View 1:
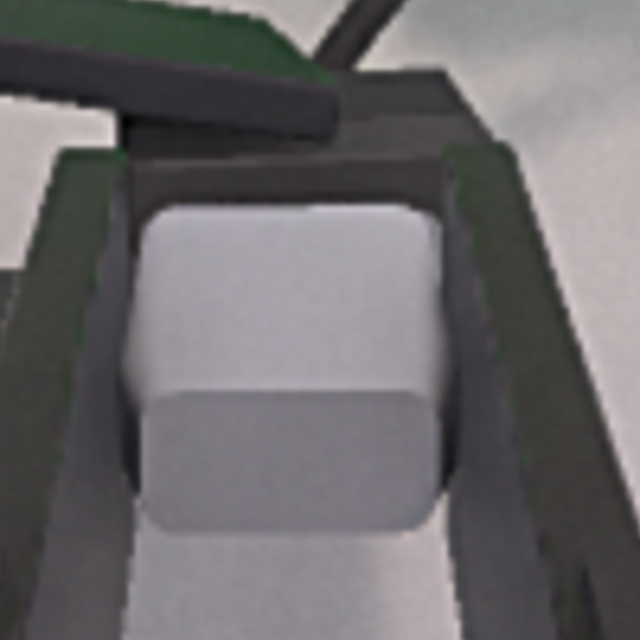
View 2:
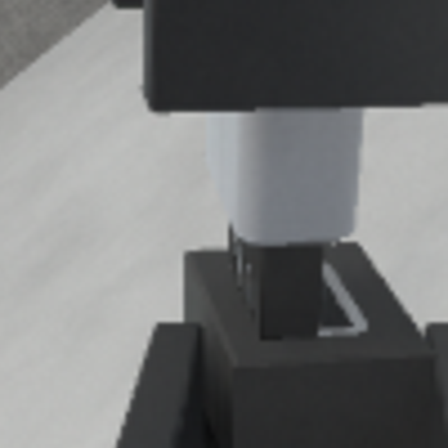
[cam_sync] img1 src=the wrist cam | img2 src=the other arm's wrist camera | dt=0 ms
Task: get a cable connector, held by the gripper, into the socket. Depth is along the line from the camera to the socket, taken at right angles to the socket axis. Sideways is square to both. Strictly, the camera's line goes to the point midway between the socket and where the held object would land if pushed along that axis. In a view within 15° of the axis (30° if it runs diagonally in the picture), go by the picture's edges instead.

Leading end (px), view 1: (286, 232)
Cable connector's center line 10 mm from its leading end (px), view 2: (277, 182)
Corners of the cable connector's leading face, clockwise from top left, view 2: (226, 260), (284, 257), (320, 338), (257, 342)
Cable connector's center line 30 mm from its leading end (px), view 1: (288, 400)
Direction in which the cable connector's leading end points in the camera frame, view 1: [0.01, -0.19, 0.98]
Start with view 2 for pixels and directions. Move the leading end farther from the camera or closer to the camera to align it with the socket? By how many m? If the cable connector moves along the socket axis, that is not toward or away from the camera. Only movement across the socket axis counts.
Farther, 0.003 m
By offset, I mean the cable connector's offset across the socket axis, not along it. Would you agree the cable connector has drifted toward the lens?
Yes
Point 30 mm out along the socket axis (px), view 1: (385, 438)
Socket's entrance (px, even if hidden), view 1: (318, 271)
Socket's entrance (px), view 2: (302, 296)
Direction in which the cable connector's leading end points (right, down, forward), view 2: [-0.06, 0.91, 0.40]
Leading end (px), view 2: (271, 298)
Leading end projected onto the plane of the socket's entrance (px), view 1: (284, 228)
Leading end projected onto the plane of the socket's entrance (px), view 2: (271, 308)
